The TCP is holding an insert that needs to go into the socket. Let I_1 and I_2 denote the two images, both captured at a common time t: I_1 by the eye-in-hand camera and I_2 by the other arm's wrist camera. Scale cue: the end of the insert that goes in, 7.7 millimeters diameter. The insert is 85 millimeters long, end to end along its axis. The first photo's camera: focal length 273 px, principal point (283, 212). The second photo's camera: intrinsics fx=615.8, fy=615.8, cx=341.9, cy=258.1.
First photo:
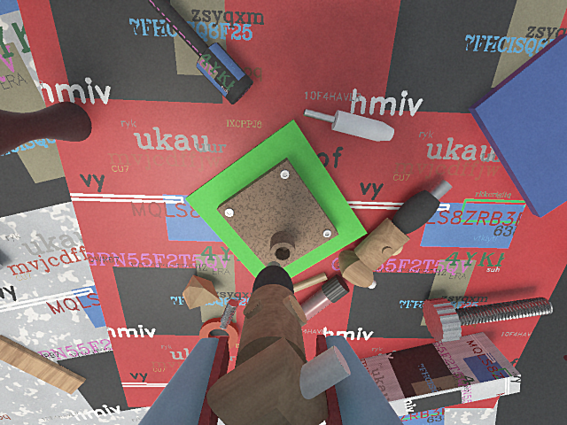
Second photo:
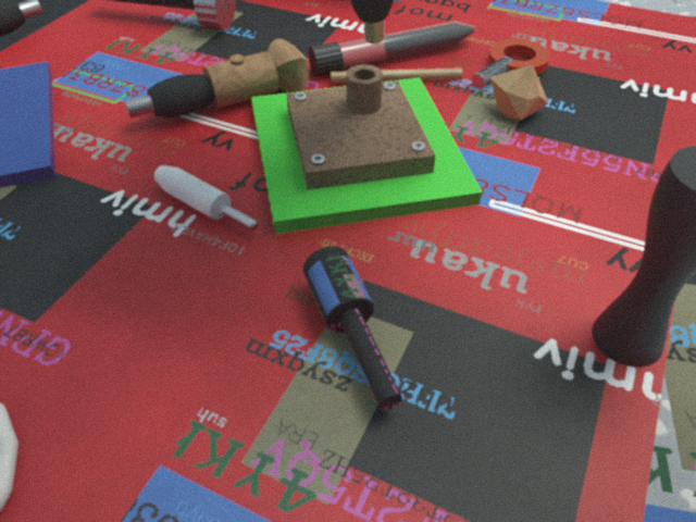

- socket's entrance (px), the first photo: (282, 253)
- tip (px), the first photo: (273, 268)
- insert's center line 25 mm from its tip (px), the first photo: (273, 291)
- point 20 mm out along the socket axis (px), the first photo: (283, 274)
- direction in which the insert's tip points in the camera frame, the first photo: [-0.03, -0.19, 0.98]
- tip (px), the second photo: (374, 37)
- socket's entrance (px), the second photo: (364, 74)
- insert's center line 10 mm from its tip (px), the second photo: (373, 15)
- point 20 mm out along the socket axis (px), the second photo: (365, 26)
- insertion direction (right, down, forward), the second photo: [0.01, 0.69, 0.72]
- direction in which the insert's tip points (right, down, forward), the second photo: [0.10, 0.54, 0.83]
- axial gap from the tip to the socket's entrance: 17.4 mm
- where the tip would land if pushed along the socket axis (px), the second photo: (373, 79)
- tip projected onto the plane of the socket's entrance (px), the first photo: (274, 250)

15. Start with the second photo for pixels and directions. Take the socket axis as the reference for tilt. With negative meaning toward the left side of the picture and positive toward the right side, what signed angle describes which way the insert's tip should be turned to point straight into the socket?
-5°

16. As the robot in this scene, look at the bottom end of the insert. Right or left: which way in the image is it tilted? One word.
right

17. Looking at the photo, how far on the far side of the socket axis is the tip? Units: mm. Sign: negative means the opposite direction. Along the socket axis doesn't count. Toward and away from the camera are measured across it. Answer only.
-3.9

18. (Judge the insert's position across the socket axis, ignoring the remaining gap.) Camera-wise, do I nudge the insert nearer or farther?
farther

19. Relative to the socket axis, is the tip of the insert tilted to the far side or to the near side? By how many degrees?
far side, 11°

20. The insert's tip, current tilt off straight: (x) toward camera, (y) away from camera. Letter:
y

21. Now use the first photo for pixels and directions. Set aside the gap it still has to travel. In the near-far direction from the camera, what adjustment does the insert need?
Move it farther from the camera.

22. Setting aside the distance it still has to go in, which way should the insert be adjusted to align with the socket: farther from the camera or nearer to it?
Farther
